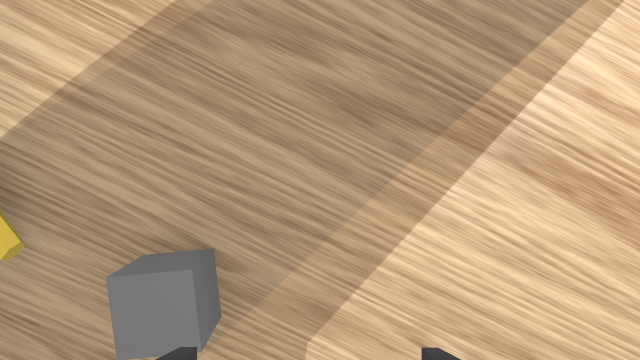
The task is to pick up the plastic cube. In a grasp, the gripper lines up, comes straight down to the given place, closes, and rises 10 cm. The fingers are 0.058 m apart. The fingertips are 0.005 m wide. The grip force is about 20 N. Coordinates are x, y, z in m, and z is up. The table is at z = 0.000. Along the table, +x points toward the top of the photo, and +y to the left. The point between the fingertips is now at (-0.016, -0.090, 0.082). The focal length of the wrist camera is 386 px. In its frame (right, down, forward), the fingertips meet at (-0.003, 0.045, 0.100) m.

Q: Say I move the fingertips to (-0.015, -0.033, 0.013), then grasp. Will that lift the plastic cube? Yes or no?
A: Yes

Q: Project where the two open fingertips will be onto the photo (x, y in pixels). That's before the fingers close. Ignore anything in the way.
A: (112, 271) and (247, 272)

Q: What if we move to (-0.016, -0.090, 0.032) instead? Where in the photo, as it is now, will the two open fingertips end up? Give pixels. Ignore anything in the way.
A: (235, 286) and (385, 287)

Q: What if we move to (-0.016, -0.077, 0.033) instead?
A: (203, 287) and (354, 288)

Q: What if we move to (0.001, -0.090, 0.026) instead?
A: (237, 239) and (383, 240)
